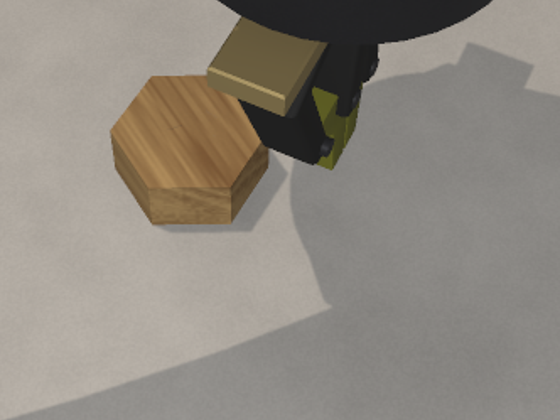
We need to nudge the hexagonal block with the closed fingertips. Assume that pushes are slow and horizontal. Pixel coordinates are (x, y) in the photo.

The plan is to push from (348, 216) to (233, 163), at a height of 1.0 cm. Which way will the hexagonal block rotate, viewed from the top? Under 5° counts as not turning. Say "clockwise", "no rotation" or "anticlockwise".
no rotation

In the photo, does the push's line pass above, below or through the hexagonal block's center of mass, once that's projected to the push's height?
Through it

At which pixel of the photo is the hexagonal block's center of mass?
(191, 149)

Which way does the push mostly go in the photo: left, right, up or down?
left
